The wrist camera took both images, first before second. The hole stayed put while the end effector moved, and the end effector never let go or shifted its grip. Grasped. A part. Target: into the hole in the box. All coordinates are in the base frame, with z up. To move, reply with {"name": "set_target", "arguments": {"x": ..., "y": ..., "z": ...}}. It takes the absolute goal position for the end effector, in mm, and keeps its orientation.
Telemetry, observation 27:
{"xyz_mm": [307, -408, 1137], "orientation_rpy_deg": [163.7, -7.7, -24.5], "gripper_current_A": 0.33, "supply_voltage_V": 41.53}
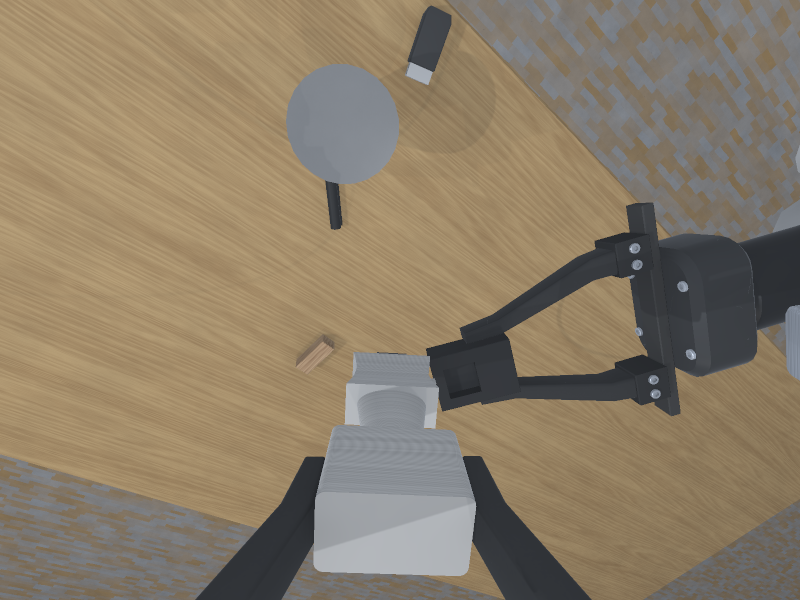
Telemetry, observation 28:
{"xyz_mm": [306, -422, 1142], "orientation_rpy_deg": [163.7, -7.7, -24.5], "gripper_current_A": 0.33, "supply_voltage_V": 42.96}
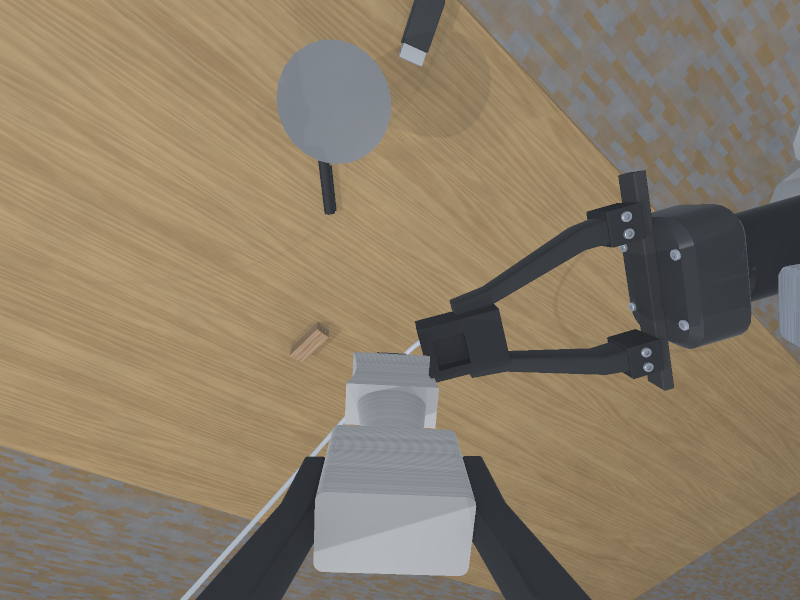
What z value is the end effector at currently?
1142
